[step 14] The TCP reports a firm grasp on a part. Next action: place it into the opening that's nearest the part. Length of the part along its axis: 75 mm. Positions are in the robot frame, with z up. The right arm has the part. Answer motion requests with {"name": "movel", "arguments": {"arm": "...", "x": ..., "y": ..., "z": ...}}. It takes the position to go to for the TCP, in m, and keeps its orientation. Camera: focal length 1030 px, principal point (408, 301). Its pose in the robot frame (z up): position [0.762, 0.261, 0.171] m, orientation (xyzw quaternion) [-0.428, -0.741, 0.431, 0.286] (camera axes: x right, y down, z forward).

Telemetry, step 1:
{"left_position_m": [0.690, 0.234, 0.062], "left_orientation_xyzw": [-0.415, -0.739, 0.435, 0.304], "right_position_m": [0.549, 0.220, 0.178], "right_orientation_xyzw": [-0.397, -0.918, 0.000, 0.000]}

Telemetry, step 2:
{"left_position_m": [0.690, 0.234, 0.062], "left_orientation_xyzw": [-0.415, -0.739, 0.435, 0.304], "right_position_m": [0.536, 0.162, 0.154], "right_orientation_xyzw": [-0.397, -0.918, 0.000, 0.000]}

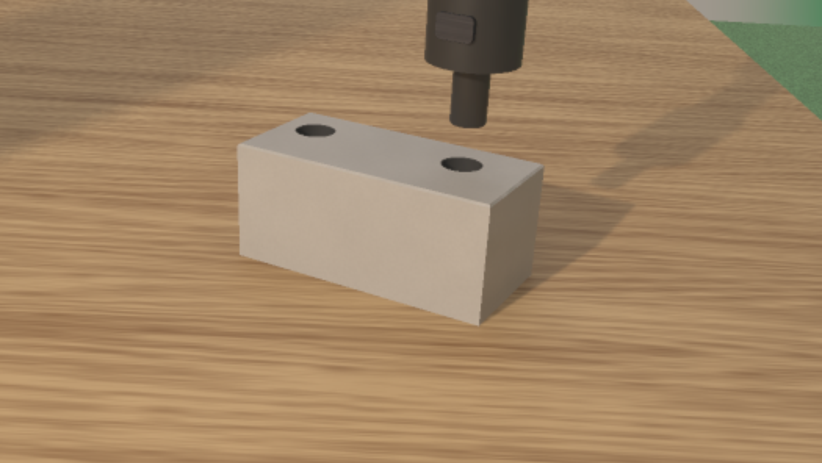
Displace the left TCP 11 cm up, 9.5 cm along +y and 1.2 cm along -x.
{"name": "movel", "arguments": {"arm": "left", "x": 0.678, "y": 0.329, "z": 0.172}}

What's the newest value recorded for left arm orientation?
[-0.415, -0.739, 0.435, 0.304]

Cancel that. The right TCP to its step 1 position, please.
{"name": "movel", "arguments": {"arm": "right", "x": 0.549, "y": 0.220, "z": 0.178}}

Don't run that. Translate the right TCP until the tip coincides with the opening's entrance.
{"name": "movel", "arguments": {"arm": "right", "x": 0.535, "y": 0.161, "z": 0.143}}
